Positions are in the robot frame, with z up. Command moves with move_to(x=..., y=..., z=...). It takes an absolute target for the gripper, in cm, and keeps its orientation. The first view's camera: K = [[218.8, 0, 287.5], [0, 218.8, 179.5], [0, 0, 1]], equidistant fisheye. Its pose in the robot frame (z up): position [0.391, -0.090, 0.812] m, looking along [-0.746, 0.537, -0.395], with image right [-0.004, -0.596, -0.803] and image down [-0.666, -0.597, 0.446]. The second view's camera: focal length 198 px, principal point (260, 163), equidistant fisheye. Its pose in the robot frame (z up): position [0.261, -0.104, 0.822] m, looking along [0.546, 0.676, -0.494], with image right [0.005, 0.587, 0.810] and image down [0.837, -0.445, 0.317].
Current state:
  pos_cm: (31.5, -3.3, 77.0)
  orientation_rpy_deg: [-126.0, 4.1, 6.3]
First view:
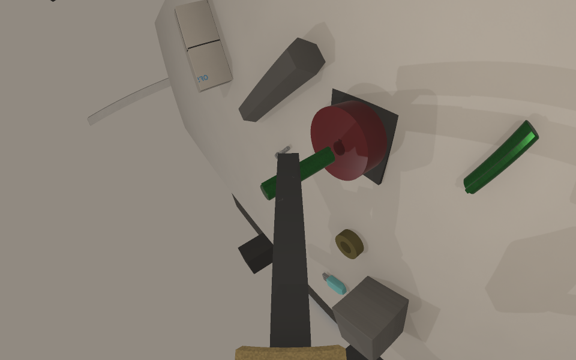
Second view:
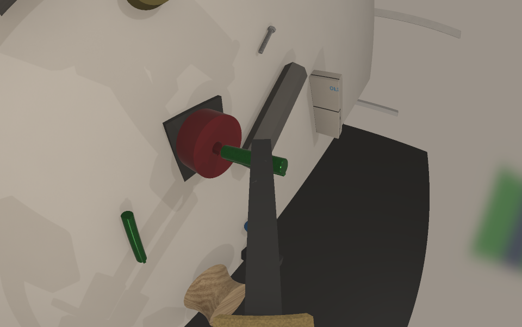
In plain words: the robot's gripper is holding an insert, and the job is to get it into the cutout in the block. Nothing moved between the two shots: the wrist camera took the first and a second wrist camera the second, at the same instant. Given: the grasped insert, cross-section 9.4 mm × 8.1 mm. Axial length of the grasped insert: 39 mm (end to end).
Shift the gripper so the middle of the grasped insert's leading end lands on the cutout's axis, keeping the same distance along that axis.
move_to(x=31.6, y=-3.2, z=77.0)
